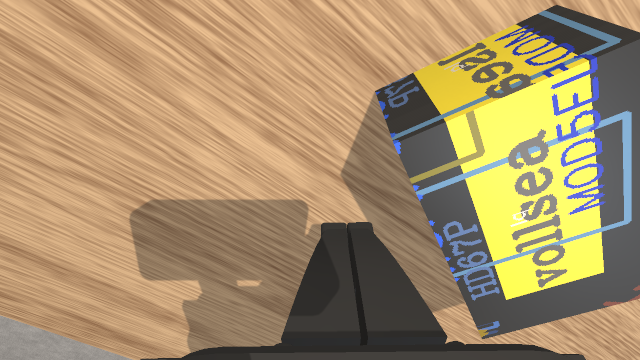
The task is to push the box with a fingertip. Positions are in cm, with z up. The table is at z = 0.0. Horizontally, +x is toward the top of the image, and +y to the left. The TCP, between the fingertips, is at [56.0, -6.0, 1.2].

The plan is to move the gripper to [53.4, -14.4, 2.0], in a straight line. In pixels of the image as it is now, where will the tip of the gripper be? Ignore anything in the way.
[566, 296]

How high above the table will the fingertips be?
2.0 cm

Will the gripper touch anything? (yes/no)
yes
